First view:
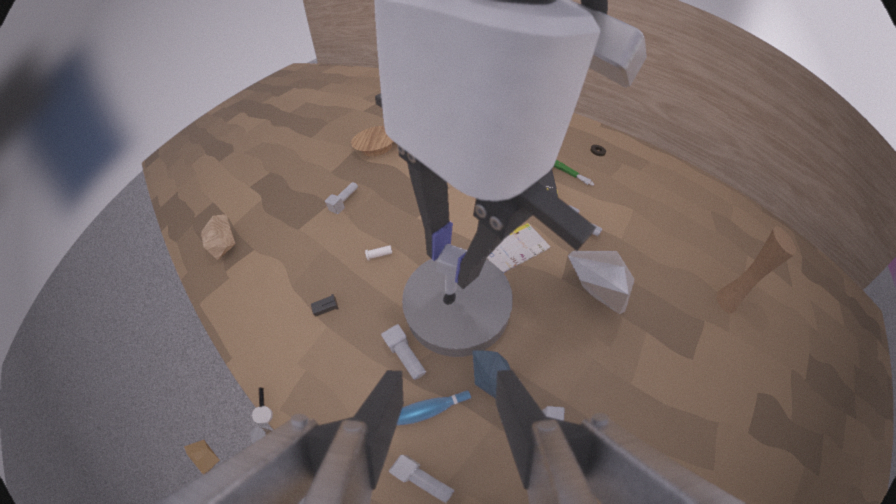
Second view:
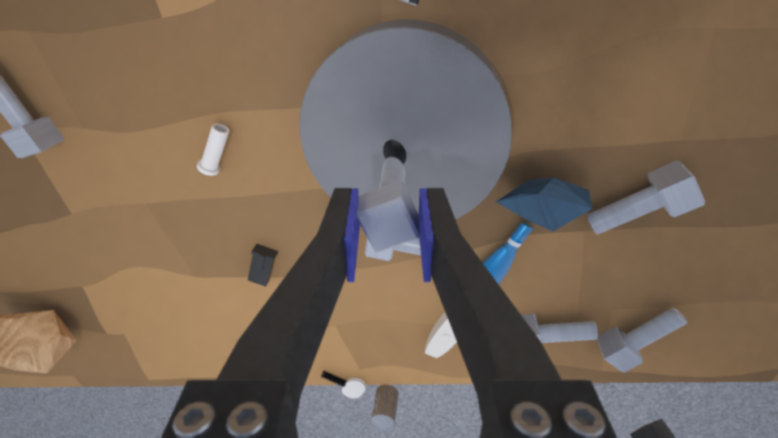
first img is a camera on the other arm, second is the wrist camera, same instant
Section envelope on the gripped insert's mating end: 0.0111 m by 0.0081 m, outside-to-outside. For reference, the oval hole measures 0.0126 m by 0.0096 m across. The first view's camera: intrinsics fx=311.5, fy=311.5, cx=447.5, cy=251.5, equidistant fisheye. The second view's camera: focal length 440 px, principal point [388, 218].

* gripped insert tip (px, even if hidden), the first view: [450, 288]
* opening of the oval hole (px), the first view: [449, 297]
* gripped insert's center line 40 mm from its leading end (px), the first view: [452, 257]
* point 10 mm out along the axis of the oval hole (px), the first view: [448, 291]
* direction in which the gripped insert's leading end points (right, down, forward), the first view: [-0.03, 0.59, 0.81]
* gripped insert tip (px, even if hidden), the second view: [394, 168]
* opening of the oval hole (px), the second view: [394, 153]
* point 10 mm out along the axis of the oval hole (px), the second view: [391, 163]
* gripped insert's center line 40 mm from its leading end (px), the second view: [388, 222]
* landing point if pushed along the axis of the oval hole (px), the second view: [398, 152]
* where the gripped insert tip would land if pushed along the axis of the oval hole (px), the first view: [451, 299]

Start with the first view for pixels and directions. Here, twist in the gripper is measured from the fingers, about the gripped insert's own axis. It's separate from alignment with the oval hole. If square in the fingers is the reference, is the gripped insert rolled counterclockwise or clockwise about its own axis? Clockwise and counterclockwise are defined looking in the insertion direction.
counterclockwise

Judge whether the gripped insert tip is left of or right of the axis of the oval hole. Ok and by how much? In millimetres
right, 1.5 mm

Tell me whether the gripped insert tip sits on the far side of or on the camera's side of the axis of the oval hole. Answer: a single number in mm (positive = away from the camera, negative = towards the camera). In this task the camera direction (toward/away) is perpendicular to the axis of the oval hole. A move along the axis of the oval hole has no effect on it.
-1.1

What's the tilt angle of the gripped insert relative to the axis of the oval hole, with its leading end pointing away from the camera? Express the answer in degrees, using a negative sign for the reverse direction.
2.4

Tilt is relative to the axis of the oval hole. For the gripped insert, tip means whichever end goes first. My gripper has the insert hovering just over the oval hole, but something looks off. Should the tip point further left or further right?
Further right.

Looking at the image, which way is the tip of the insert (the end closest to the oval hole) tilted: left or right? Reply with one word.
left
